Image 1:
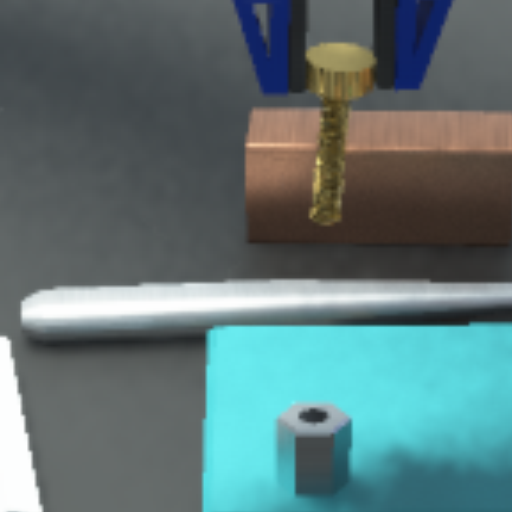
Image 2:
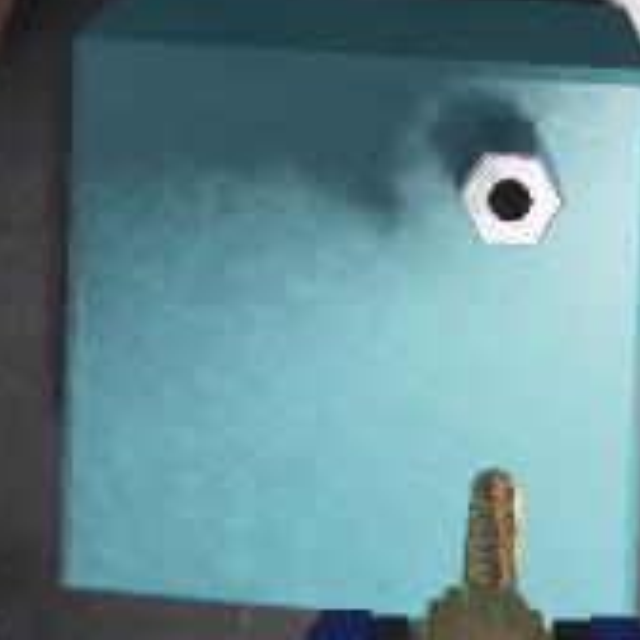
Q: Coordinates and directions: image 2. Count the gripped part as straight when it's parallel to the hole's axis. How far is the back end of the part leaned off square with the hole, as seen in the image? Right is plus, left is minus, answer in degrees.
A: -4°
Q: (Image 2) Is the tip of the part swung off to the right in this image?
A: Yes.
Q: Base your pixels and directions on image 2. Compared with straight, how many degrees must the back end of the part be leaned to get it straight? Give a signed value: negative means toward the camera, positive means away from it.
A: +4°
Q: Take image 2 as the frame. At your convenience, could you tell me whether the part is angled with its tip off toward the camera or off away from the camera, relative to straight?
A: Away
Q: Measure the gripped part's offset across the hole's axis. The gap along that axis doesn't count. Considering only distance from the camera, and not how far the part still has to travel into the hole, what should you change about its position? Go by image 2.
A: Move it closer to the camera
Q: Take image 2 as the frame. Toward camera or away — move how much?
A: 14.5 mm toward the camera.
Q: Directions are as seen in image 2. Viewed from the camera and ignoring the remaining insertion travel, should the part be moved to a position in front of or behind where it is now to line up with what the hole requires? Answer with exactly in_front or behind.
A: in_front
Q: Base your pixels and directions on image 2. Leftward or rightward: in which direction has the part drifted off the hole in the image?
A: Leftward
